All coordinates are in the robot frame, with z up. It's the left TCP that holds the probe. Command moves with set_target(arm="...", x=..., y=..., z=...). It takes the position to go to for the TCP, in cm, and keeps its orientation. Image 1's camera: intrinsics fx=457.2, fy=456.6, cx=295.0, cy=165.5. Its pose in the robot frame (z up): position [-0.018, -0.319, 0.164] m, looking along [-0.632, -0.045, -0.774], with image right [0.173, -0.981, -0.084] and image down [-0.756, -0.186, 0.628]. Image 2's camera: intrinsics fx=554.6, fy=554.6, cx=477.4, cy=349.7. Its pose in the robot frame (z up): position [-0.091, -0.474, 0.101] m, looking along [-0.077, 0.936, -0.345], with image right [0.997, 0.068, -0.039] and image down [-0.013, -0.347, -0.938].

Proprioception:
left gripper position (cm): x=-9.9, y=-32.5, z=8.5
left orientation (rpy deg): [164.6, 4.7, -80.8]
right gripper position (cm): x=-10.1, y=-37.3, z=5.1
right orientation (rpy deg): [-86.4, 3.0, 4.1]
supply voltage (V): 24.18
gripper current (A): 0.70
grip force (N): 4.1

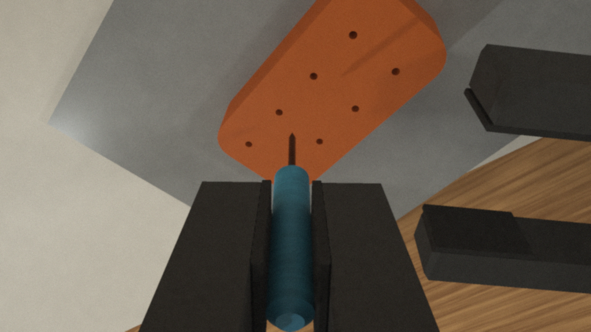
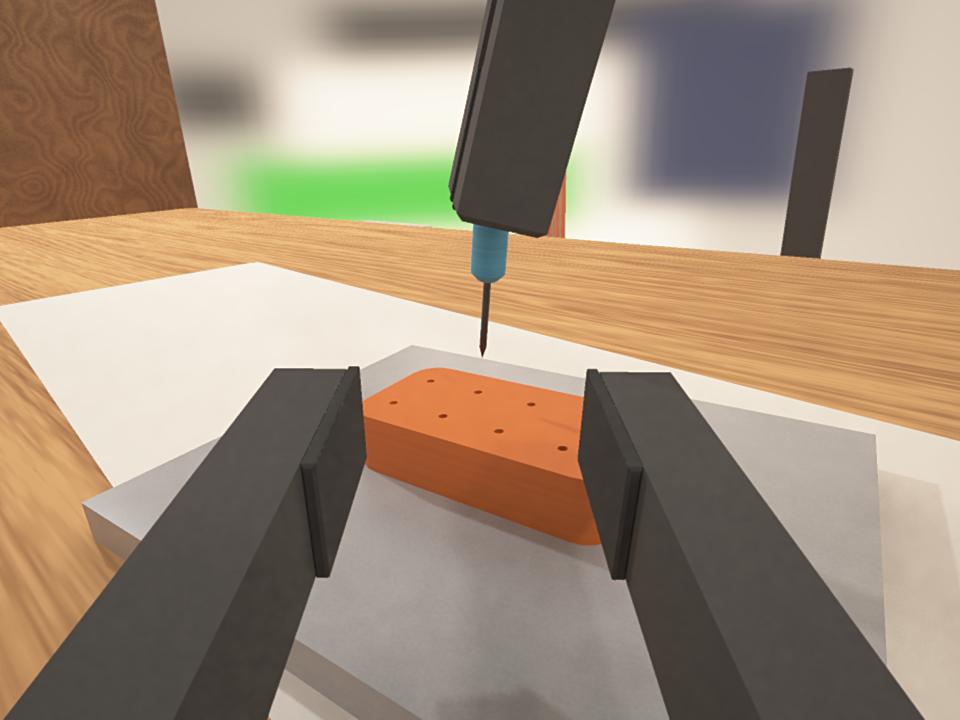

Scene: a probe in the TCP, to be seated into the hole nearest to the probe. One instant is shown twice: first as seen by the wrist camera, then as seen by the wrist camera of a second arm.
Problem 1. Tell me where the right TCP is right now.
x=-10.1, y=-37.3, z=5.1
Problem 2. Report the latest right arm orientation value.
[-86.4, 3.0, 4.1]
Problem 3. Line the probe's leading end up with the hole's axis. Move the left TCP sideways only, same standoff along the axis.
set_target(arm="left", x=-10.1, y=-32.0, z=8.5)
